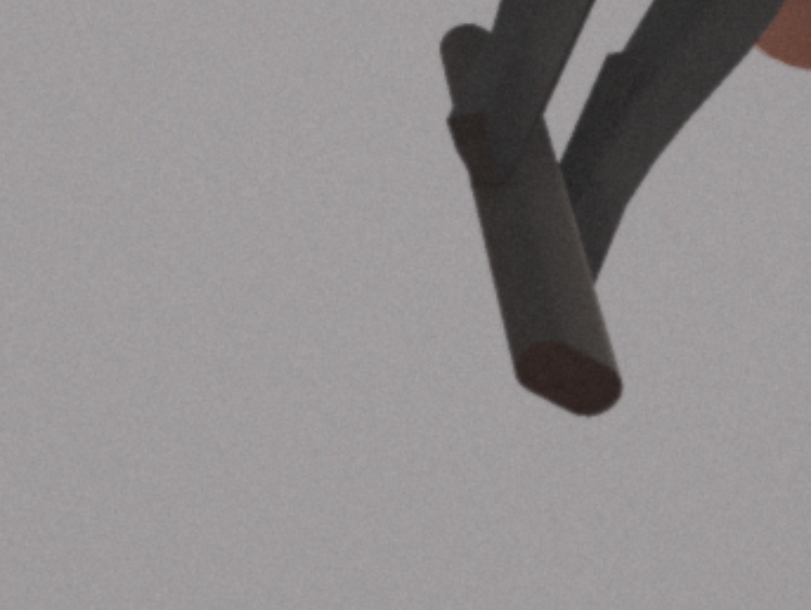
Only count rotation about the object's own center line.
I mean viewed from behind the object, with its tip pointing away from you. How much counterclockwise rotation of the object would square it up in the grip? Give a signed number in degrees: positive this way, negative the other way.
29.1

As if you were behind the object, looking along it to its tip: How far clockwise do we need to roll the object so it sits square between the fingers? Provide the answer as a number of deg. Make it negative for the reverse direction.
-29.1

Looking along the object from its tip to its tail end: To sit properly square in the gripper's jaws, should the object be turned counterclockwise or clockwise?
clockwise
